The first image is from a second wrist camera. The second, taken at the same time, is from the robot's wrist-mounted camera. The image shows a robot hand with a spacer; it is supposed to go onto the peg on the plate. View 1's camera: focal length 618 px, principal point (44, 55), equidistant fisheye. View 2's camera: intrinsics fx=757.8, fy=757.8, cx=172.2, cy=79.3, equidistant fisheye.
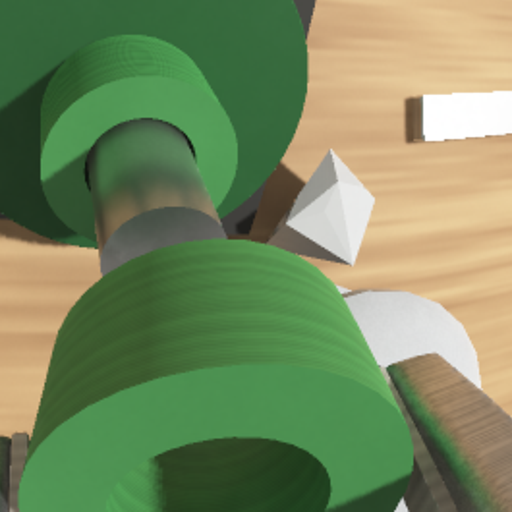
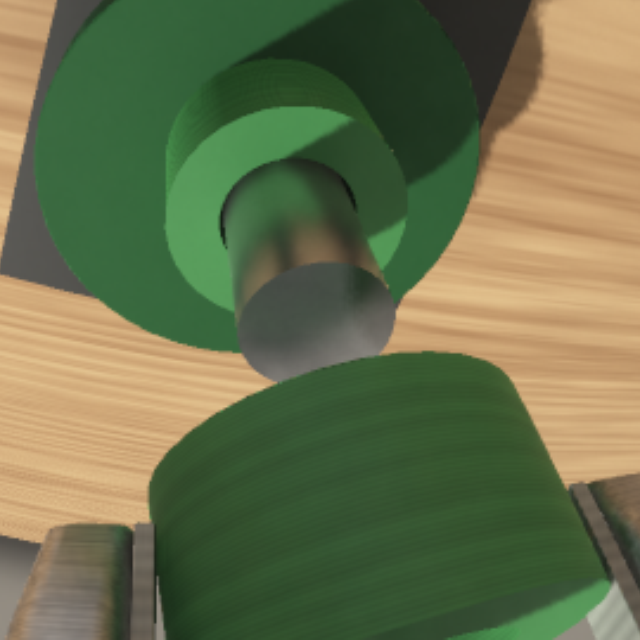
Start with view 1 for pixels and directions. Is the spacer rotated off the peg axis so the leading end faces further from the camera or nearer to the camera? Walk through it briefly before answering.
If it were straight, the spacer would be seen about 52° from end-on
It's seen about 40° from end-on
Its tail end leans 52 - 40 = 12° nearer to the camera, so its leading end points further from the camera
=> further
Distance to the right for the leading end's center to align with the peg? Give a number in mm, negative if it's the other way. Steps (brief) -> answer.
Leading end at (205, 371), peg at (165, 259)
Gap along the axis ≈ 19.4 mm
Pushed straight on, it lands at (174, 257)
Its miss has a component of 9.5 px to the right
Scale that way ≈ 7.83 px/mm
Offset = 9.5 / 7.83 = 1.2 mm
=> -1.2
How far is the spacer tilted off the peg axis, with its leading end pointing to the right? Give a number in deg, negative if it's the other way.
5
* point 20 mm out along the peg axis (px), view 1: (194, 378)
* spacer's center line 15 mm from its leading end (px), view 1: (216, 475)
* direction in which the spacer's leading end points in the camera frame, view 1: [0.15, -0.17, 0.97]
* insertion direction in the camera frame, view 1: [0.00, -0.35, 0.94]
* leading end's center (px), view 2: (338, 467)
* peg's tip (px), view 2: (317, 328)
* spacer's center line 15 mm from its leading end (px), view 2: (386, 628)
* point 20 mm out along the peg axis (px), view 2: (354, 470)
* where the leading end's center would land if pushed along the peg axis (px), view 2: (306, 329)
